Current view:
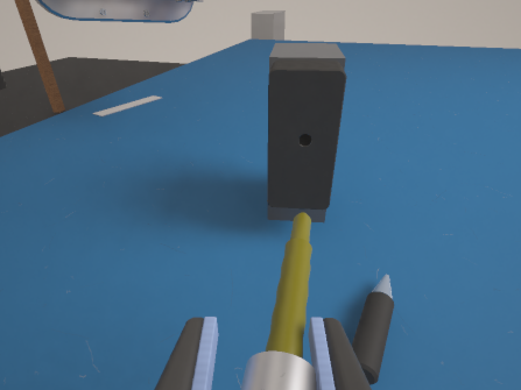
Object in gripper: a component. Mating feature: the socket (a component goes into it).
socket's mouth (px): (305, 140)
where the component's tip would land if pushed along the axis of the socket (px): (301, 141)
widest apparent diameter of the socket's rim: 13 px
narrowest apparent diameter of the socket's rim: 12 px
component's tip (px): (303, 215)
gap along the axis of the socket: 61.1 mm
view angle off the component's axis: 35 deg
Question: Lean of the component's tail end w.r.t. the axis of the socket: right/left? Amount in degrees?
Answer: left, 5 deg
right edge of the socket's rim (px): (311, 140)
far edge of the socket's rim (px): (305, 146)
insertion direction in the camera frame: [0.10, -0.55, 0.83]
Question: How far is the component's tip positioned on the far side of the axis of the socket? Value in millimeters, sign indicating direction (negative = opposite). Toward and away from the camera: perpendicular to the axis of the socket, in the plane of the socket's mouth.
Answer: 0.5
